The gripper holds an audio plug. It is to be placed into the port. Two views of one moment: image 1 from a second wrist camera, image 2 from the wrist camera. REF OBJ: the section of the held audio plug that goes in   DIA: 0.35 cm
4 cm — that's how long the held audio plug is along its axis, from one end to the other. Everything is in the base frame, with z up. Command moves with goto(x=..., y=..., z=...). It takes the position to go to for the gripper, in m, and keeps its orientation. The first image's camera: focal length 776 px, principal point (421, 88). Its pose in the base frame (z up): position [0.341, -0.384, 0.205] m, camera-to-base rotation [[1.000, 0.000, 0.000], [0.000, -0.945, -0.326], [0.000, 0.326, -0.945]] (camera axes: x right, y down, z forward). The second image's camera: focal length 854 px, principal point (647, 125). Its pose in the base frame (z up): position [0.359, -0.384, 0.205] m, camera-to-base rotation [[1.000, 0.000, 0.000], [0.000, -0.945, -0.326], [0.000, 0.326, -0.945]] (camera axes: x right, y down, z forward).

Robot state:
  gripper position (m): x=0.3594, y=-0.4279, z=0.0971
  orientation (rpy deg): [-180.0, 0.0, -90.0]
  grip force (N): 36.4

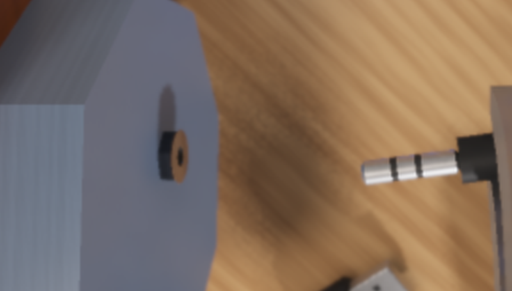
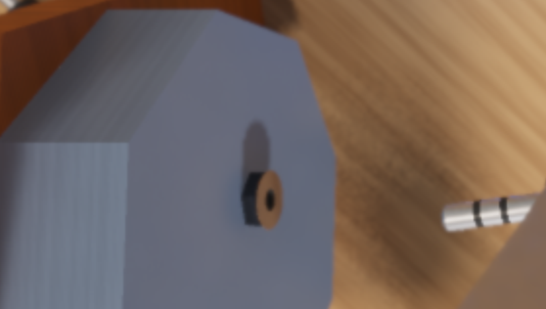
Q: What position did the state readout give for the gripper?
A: x=0.3594, y=-0.4279, z=0.0971
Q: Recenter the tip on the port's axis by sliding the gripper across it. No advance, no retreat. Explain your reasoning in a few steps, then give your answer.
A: Now at x=0.3594, y=-0.4279, z=0.0971
Move by x=0.0000, y=-0.0083, z=-0.0245
x: 0.3594 + 0.0000 = 0.3594
y: -0.4279 - 0.0083 = -0.4362
z: 0.0971 - 0.0245 = 0.0726
=> goto(x=0.3594, y=-0.4362, z=0.0726)
